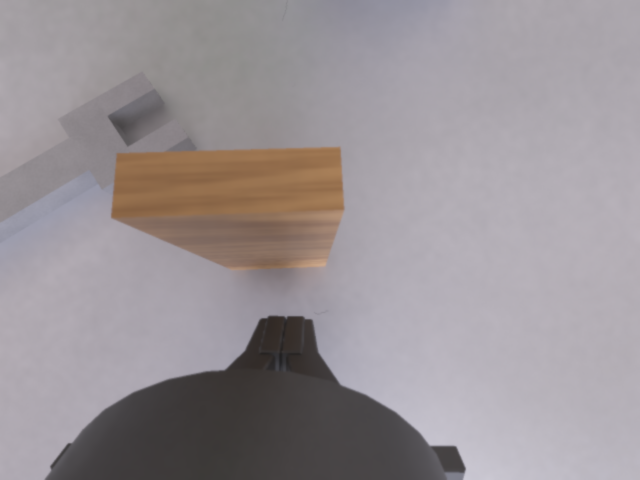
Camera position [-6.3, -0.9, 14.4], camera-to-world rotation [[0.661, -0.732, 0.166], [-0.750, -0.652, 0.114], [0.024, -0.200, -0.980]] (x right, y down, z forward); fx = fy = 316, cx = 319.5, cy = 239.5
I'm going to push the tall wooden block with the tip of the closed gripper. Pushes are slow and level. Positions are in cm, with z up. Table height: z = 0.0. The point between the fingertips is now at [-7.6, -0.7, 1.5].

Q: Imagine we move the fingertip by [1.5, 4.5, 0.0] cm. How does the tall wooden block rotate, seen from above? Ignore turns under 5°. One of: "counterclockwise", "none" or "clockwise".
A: clockwise
